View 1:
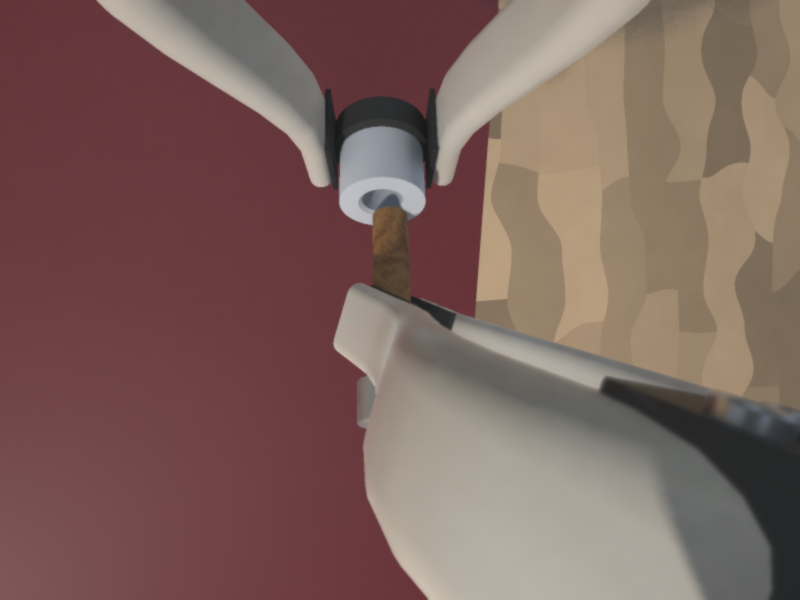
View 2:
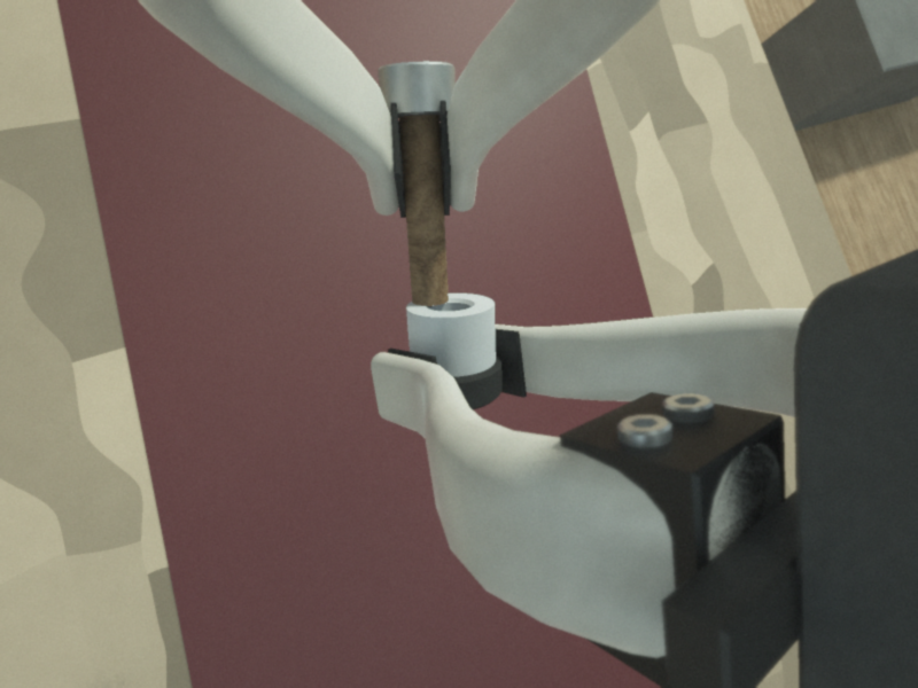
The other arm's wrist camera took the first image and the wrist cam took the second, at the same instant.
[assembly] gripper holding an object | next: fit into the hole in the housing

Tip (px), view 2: [430, 301]
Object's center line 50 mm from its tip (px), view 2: [417, 85]
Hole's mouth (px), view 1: [382, 203]
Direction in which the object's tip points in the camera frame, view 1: [-0.03, -0.92, 0.38]

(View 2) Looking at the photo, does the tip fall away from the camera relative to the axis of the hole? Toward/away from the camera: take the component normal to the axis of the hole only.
Yes

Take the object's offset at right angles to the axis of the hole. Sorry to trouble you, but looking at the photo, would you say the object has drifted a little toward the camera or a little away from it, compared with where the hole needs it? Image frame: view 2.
away
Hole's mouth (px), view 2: [450, 304]
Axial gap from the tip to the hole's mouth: 0 mm
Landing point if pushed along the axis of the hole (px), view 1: [389, 215]
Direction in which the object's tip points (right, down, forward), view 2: [0.04, 0.94, 0.33]
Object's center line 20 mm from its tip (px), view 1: [391, 285]
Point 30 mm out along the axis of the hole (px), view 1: [384, 314]

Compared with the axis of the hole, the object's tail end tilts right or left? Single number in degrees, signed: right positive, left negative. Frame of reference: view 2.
0
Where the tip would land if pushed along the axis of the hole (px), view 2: [430, 301]
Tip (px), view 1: [390, 216]
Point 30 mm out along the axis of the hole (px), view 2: [444, 178]

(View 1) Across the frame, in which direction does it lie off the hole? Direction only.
right

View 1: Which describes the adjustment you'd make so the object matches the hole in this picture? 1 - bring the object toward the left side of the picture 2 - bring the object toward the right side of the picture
1
